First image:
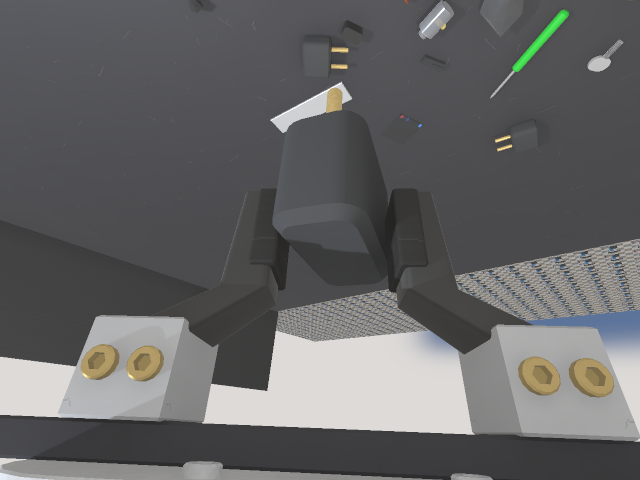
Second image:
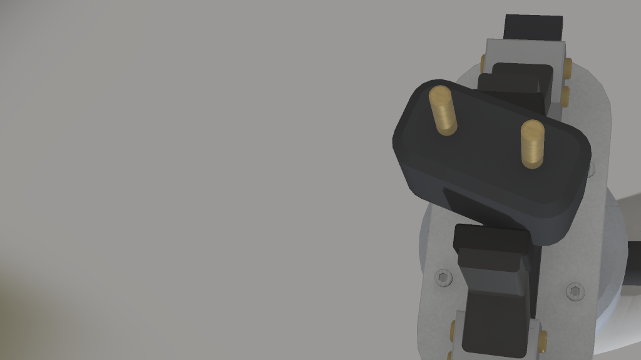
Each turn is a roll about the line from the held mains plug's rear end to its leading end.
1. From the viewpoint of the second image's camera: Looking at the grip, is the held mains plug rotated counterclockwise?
no
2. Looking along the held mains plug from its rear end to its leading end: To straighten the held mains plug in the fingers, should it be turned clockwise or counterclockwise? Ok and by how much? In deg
17° clockwise
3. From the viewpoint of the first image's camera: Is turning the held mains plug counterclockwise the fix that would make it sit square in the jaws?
no
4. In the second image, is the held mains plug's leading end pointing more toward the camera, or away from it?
toward
